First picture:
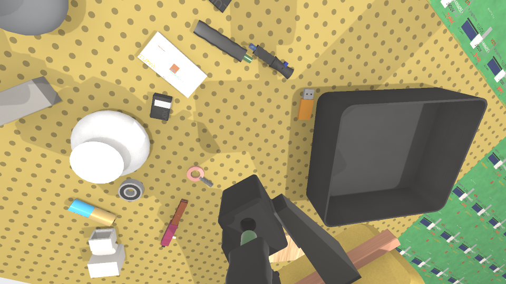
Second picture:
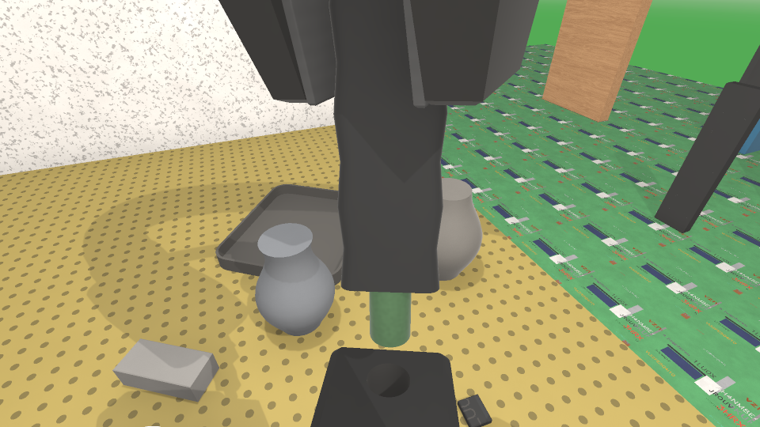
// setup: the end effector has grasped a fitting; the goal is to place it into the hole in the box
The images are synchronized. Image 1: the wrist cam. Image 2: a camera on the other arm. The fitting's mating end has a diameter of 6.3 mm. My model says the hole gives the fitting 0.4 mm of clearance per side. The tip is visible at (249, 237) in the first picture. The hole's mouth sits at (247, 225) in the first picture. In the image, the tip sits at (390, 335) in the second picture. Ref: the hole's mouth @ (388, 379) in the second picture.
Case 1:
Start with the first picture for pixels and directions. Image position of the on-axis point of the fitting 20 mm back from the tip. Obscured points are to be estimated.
(248, 272)
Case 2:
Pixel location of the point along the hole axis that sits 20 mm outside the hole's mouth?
(250, 255)
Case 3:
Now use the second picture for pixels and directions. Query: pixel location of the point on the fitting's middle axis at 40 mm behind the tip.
(390, 59)
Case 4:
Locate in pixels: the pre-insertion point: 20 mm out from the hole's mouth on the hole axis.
(390, 272)
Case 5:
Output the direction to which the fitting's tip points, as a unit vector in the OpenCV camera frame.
[0.01, 0.96, 0.29]
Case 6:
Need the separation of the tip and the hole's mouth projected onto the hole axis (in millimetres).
8.9 mm
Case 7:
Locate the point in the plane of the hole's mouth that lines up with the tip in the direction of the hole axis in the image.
(389, 379)
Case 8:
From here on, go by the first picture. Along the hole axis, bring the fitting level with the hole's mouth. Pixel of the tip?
(248, 225)
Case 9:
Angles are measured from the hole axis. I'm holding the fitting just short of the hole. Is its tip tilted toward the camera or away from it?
Away from the camera.
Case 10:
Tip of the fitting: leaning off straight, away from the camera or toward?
Away
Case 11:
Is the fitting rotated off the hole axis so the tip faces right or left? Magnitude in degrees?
Right, 2°
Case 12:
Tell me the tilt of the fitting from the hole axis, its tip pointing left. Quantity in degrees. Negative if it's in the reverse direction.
-2
